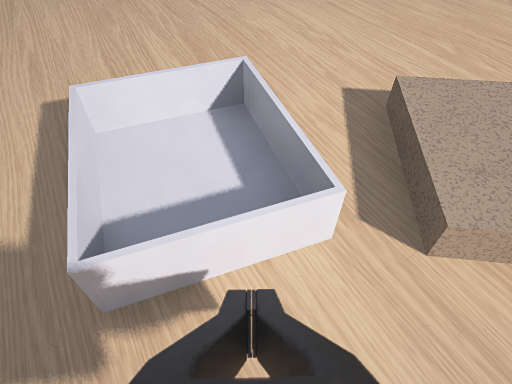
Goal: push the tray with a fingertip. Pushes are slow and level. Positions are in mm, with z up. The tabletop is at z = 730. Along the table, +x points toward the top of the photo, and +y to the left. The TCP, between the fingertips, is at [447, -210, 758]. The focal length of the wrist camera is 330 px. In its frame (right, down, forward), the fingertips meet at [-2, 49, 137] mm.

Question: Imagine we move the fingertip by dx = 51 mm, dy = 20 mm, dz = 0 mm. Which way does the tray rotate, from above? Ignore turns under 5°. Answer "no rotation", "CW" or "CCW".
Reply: no rotation
